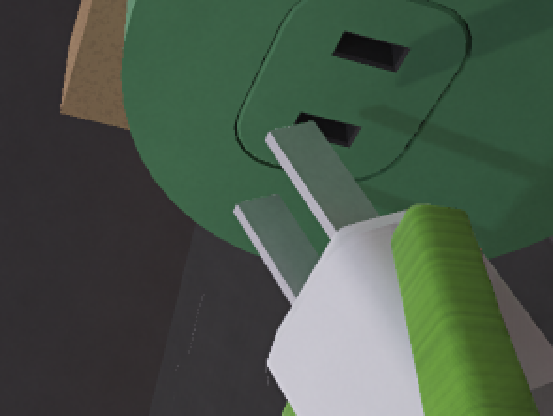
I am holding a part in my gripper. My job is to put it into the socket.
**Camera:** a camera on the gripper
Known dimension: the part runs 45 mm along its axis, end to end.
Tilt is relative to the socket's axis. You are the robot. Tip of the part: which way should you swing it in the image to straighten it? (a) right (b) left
a
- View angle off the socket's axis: 41 degrees
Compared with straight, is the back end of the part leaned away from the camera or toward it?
Away from the camera
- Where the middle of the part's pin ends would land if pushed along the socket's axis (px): (268, 113)
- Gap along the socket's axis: 9 mm
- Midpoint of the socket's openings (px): (347, 92)
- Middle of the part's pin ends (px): (270, 166)
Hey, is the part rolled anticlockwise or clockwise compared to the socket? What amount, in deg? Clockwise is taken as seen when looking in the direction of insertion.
Anticlockwise, 4 degrees
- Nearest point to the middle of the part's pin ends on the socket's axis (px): (352, 145)
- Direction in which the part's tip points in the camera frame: [-0.41, -0.82, 0.40]
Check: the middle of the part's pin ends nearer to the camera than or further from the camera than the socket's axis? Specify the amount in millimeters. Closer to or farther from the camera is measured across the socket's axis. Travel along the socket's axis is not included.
Further, 2 mm
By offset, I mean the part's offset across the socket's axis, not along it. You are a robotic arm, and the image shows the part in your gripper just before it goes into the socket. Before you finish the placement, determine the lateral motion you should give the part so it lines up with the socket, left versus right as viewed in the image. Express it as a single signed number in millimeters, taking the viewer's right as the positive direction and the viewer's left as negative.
+10 mm
